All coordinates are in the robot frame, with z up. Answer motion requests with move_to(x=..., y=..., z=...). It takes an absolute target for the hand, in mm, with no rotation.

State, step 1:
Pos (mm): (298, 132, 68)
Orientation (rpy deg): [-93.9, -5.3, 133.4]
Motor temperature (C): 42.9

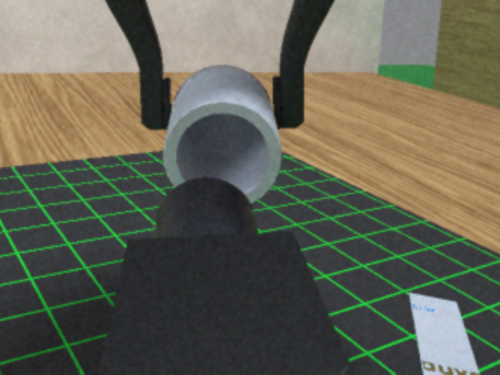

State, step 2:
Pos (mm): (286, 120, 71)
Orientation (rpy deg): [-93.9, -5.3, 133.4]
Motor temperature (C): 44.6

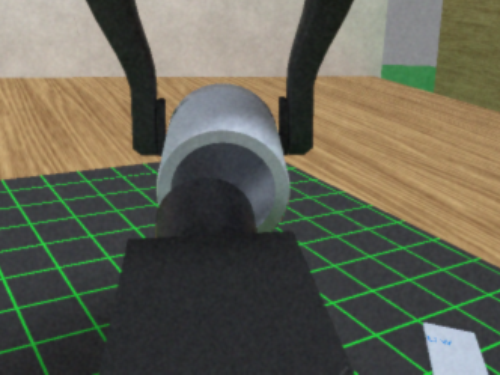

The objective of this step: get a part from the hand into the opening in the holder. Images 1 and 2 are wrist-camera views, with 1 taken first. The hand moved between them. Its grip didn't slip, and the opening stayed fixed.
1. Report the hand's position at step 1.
(298, 132, 68)
